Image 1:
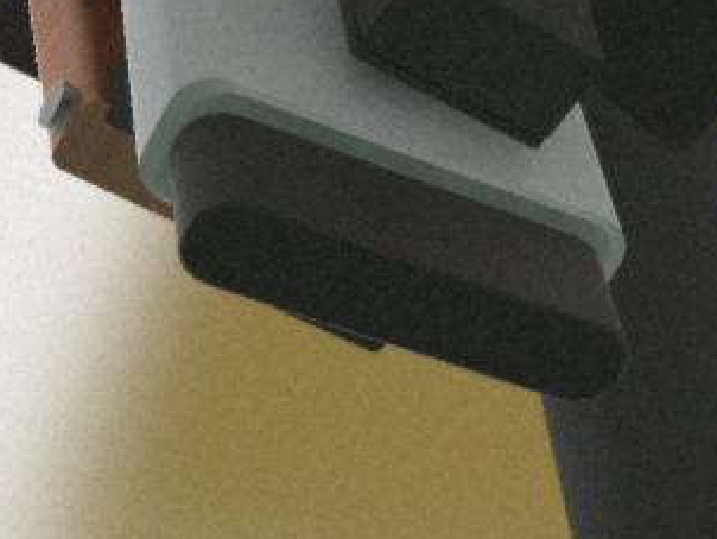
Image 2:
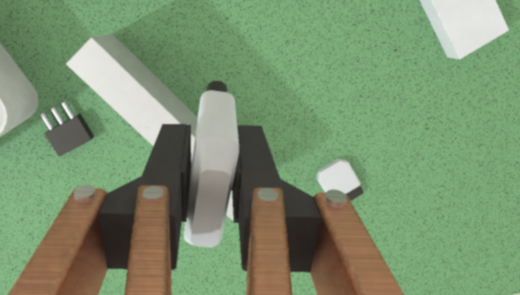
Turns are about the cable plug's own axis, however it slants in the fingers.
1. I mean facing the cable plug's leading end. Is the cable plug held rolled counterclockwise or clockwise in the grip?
Counterclockwise
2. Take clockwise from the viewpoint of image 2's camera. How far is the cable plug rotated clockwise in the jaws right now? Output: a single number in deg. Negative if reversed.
6.9
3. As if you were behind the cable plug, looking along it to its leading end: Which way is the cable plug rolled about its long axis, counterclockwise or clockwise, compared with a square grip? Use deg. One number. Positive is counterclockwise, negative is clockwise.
-6.9
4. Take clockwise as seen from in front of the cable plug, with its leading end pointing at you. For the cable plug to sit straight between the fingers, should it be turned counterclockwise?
No
